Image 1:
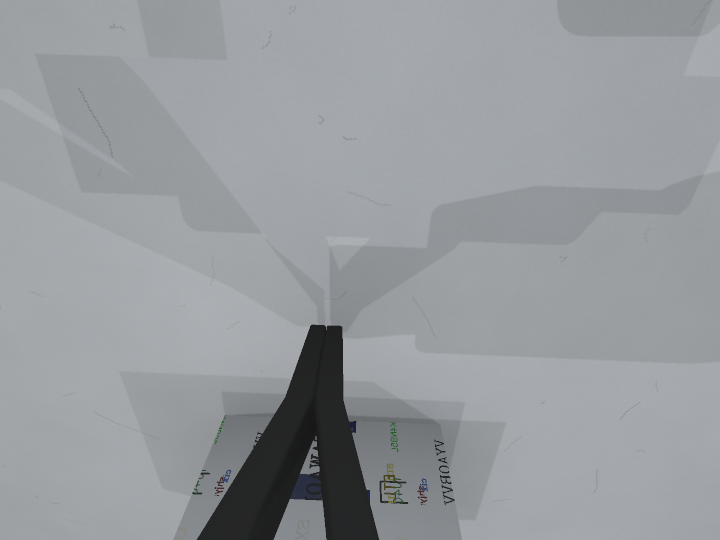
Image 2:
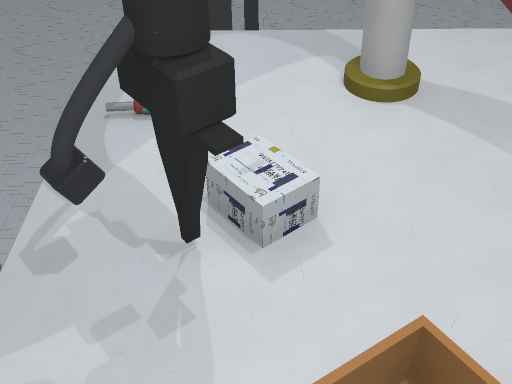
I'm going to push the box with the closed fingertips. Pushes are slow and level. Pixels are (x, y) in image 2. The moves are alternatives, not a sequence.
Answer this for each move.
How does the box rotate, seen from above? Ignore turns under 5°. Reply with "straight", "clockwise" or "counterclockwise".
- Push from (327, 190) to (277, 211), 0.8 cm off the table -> clockwise
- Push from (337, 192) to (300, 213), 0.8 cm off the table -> clockwise
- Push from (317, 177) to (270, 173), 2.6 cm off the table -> counterclockwise
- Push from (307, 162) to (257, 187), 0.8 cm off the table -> counterclockwise
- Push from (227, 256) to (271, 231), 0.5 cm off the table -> counterclockwise
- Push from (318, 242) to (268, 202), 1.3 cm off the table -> straight
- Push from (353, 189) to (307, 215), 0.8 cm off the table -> clockwise
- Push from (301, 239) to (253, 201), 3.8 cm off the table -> clockwise
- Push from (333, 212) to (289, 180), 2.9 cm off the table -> counterclockwise
